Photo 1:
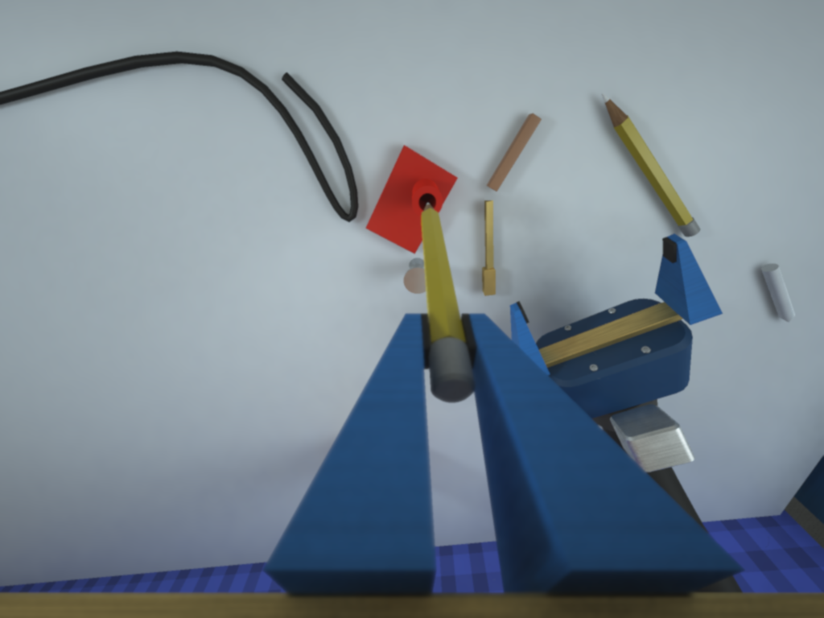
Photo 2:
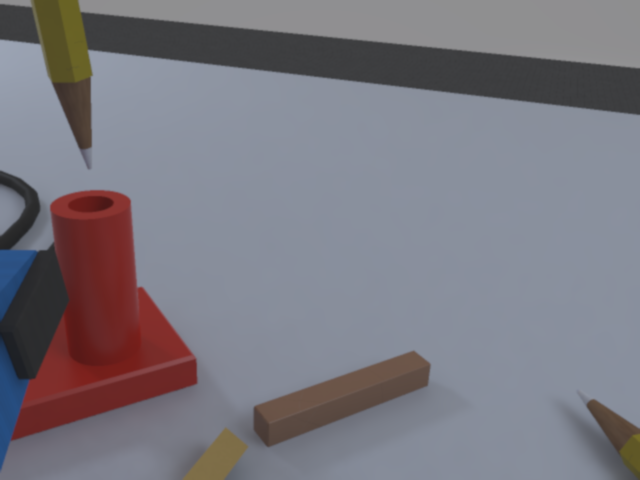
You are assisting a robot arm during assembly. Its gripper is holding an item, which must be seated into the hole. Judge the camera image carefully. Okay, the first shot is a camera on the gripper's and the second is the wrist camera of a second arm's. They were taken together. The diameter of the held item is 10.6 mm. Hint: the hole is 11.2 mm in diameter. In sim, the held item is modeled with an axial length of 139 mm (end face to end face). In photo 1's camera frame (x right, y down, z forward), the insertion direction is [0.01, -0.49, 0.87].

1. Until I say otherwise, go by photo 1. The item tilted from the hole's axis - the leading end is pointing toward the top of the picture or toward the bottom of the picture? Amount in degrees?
up, 8°
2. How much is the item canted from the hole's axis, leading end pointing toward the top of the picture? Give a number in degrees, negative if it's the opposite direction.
8
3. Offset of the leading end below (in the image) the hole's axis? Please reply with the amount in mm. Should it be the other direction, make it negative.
-1
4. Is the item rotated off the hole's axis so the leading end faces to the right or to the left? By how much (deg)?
0°
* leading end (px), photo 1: [427, 203]
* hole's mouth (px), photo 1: [427, 202]
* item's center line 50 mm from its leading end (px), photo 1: [432, 237]
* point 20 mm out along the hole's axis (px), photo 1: [428, 208]
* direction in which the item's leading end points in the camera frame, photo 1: [0.00, -0.60, 0.80]
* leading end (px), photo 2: [90, 168]
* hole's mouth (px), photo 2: [91, 203]
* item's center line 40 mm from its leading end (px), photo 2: [55, 4]
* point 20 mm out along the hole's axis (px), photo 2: [83, 127]
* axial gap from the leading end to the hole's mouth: 9 mm
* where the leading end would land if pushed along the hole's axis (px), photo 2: [93, 202]
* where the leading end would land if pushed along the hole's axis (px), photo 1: [427, 201]
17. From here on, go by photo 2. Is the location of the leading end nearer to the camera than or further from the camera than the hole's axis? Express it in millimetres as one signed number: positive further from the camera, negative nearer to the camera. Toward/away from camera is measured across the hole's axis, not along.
1
